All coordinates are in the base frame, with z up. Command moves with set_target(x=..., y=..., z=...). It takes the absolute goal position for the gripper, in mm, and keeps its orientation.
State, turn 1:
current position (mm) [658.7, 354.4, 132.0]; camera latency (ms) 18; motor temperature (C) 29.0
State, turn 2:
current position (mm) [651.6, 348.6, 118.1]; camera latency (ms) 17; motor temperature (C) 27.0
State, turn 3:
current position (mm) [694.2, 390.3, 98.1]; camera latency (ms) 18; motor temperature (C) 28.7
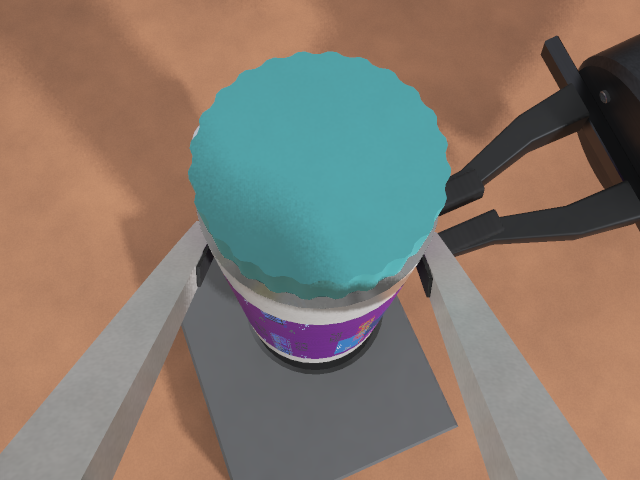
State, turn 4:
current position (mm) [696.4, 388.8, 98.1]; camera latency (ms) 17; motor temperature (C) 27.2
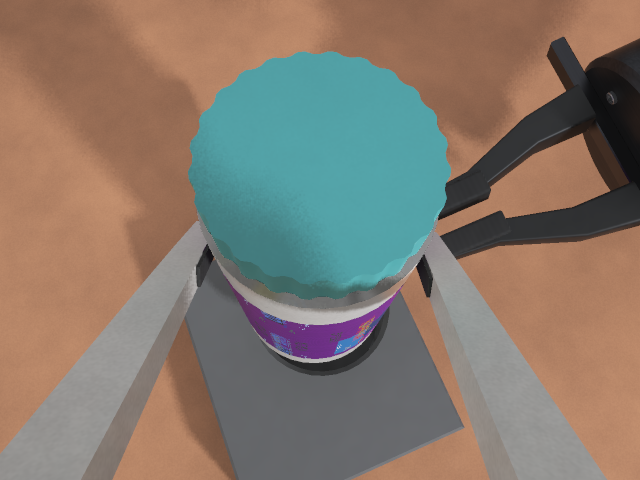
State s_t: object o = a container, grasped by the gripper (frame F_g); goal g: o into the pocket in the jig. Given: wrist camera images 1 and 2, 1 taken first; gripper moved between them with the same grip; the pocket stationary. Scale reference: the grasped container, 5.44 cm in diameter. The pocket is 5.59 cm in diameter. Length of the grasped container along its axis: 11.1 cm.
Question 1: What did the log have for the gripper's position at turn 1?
[658.7, 354.4, 132.0]
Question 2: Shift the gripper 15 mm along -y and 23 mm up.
set_target(x=696.4, y=373.8, z=121.1)
